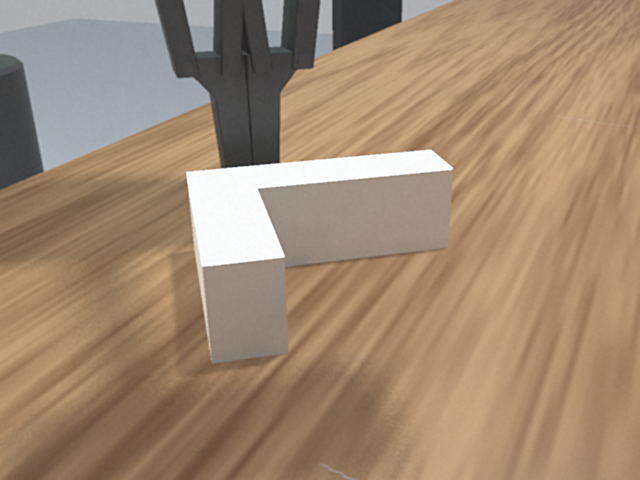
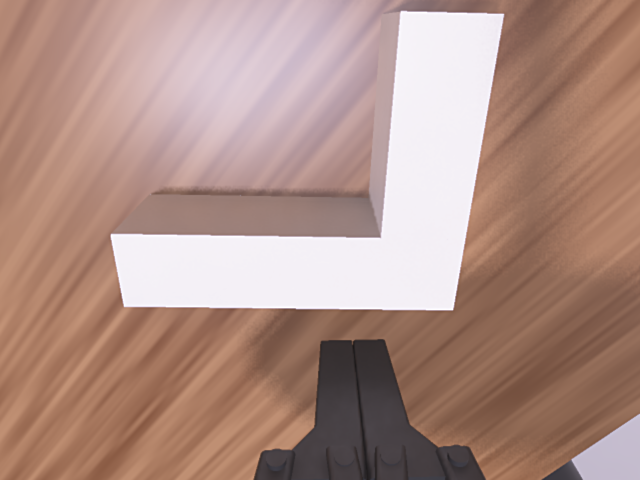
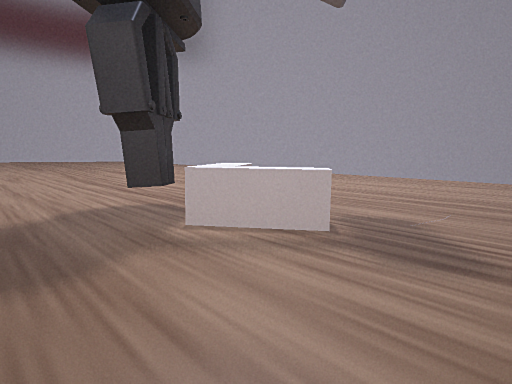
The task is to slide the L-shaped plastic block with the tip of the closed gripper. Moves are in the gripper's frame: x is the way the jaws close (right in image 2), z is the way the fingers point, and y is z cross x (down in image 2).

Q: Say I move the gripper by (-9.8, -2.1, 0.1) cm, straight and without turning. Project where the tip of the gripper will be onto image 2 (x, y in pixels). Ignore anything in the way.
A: (20, 314)

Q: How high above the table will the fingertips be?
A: 1.7 cm

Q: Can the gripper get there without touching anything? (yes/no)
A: yes

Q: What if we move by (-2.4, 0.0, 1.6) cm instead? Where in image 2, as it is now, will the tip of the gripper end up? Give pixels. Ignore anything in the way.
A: (280, 331)
